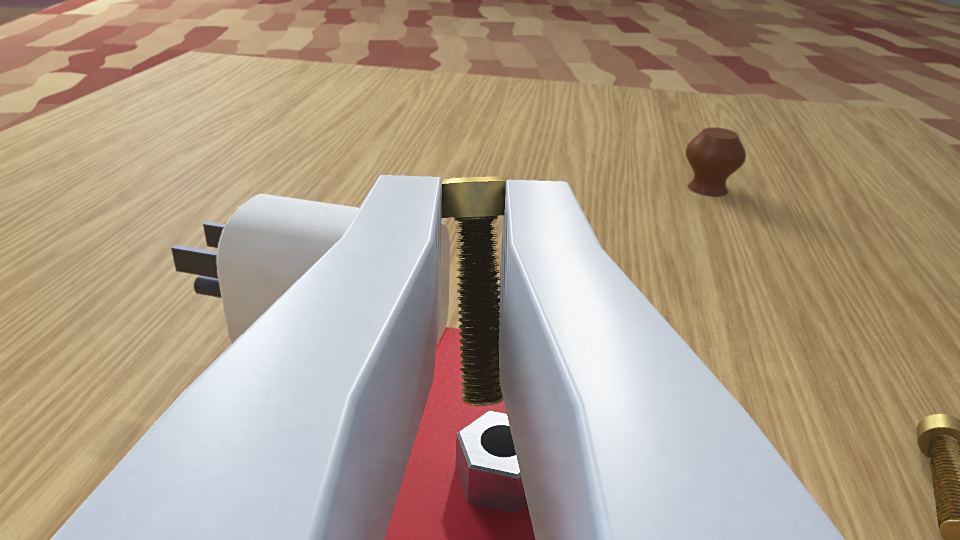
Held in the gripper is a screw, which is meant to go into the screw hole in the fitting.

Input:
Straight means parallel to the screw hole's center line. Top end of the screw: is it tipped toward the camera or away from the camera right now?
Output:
away
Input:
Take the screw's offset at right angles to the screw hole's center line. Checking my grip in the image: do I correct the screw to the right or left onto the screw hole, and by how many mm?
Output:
Right, 3 mm
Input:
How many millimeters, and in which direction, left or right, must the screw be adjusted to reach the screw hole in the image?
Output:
3 mm, right
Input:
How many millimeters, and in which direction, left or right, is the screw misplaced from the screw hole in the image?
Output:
3 mm, left
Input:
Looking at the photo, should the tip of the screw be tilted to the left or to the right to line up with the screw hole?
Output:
To the left.
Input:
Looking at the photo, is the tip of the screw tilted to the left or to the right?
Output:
To the right.
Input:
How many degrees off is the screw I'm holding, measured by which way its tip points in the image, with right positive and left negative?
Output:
6°
